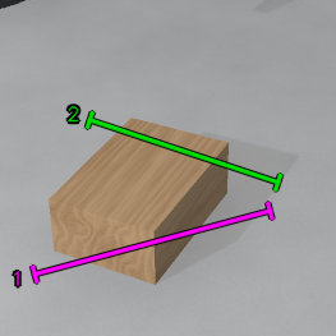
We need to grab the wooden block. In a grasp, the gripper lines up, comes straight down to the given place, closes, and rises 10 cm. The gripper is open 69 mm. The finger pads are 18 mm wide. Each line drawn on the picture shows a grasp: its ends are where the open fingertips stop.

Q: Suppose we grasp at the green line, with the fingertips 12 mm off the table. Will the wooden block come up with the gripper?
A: Yes.
